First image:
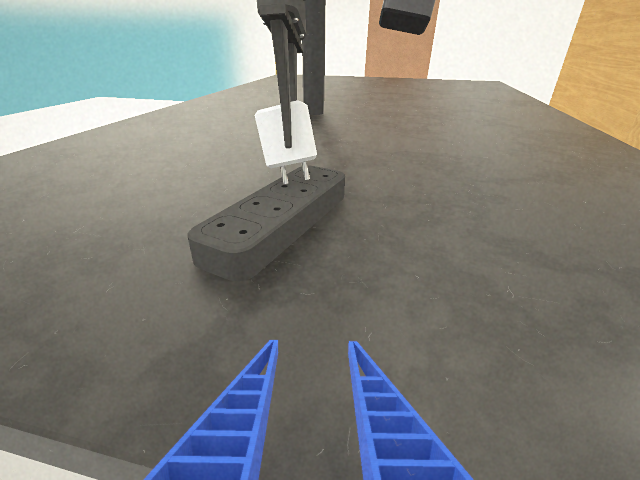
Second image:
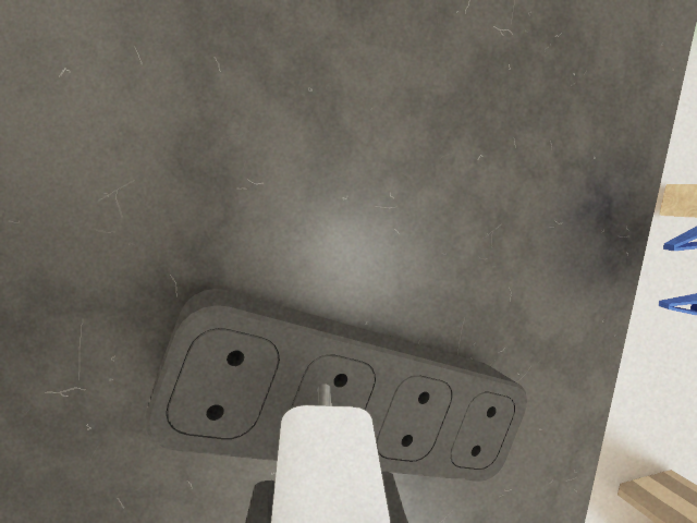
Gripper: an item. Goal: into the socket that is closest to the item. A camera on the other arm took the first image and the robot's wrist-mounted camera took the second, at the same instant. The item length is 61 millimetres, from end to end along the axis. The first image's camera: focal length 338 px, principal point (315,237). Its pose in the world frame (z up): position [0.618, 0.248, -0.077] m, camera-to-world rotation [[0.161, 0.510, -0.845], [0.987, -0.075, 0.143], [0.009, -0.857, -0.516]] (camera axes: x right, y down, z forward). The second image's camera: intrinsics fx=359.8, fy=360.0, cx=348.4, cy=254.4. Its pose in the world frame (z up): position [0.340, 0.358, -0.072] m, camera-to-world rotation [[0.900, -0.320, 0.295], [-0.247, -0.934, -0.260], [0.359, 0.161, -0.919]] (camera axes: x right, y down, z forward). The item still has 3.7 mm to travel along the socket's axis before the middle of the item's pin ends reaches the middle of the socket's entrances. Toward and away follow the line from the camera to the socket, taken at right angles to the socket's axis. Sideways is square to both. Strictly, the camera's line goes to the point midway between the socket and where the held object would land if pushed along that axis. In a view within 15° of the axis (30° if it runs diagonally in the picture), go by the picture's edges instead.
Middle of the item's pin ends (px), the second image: (321,408)
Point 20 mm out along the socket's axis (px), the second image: (351,438)

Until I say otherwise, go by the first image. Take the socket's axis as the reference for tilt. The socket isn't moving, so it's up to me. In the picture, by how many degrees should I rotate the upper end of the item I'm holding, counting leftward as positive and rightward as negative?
-11°

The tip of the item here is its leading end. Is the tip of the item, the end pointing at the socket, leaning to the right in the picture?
Yes

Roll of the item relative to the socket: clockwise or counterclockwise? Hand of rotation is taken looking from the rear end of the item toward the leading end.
Counterclockwise

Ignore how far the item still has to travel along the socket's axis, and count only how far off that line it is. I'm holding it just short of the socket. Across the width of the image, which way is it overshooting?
To the right.

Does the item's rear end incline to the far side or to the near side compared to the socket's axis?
Far side

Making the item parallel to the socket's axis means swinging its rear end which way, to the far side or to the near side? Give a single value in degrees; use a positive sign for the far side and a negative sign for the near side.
-18
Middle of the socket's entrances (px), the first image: (293,188)
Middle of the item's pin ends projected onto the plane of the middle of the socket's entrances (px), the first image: (296,186)
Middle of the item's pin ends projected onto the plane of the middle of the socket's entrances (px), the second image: (318,402)

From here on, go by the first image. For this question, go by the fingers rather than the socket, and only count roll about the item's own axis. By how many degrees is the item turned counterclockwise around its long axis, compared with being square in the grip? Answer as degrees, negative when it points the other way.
-7
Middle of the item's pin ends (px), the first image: (296,182)
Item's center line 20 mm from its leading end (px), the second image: (322,461)
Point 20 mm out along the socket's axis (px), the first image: (293,165)

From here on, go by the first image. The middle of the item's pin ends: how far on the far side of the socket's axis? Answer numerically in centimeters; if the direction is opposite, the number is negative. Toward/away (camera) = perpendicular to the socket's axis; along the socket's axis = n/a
0.46

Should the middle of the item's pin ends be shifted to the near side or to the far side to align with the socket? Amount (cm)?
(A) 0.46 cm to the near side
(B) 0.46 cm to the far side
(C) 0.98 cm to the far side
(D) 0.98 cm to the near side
A
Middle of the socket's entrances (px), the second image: (331,404)
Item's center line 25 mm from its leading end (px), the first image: (290,152)
